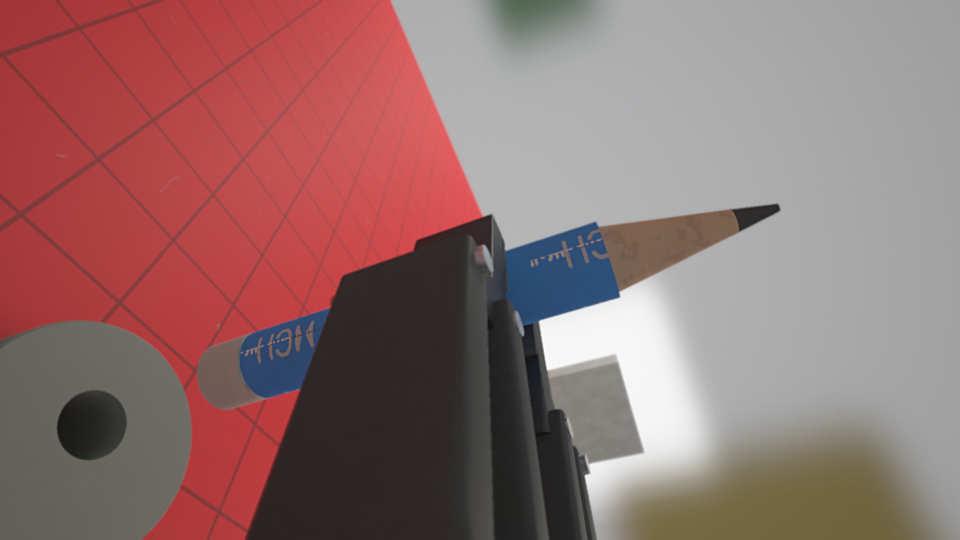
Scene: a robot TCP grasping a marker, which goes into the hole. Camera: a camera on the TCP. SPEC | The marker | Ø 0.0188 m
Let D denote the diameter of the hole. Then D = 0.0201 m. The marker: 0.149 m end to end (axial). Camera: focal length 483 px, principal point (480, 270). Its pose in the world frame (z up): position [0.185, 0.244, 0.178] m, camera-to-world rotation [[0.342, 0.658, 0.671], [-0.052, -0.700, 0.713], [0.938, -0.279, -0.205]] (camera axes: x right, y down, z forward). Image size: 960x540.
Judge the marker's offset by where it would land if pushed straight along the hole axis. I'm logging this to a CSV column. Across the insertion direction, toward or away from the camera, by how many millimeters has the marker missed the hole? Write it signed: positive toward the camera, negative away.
-5.0
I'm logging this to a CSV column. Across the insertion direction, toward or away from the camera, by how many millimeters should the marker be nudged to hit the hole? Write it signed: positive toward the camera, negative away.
5.0
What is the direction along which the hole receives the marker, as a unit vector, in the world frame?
[0.00, 0.00, -1.00]
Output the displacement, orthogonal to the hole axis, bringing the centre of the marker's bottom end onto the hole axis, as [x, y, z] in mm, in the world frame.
[-1.6, -5.7, 0.0]
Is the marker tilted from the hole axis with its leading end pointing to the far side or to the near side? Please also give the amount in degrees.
1° to the far side
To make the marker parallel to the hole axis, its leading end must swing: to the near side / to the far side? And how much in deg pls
1° to the near side
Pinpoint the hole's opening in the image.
(94, 424)
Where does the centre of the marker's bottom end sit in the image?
(221, 377)
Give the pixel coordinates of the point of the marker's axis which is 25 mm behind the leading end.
(295, 354)
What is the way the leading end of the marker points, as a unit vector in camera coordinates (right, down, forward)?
[-0.93, 0.30, 0.22]
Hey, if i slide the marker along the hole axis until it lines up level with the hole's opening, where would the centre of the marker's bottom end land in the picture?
(108, 409)
